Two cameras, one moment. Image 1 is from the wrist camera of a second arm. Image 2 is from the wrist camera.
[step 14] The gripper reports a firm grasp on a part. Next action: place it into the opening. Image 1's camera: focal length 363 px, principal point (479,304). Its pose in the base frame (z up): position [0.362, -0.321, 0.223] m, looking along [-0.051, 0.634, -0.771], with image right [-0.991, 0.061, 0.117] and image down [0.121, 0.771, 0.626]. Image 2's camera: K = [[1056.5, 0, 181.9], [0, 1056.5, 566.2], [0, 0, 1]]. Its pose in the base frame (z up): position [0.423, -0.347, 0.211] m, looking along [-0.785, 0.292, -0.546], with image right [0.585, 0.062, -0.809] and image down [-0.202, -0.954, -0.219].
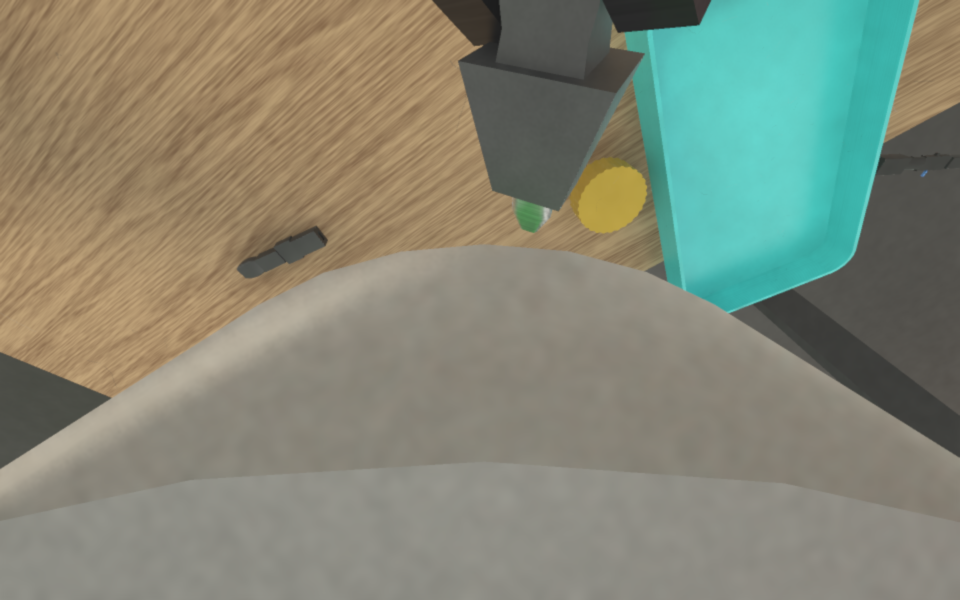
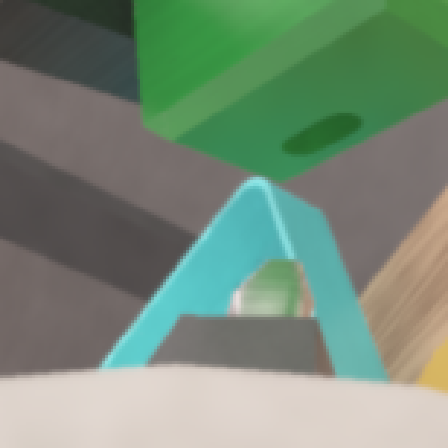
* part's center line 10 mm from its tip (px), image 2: (263,339)
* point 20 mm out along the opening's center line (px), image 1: (500,196)
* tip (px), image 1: (528,228)
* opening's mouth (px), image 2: (321,135)
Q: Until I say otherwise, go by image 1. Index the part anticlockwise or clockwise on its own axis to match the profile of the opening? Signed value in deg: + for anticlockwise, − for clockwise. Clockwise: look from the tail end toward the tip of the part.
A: 27
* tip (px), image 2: (283,266)
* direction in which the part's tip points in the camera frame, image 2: [0.25, -0.90, 0.35]
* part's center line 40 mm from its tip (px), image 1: (558,26)
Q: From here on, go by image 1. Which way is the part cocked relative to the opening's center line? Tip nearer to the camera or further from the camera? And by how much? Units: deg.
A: further, 24°
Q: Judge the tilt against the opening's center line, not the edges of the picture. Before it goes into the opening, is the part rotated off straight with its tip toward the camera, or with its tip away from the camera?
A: It's rotated with its tip away from the camera.
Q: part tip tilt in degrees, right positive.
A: -3
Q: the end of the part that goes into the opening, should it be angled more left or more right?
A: right
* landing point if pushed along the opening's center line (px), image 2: (273,161)
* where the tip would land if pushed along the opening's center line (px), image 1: (526,275)
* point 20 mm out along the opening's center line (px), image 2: (337,313)
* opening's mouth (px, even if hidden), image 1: (499,275)
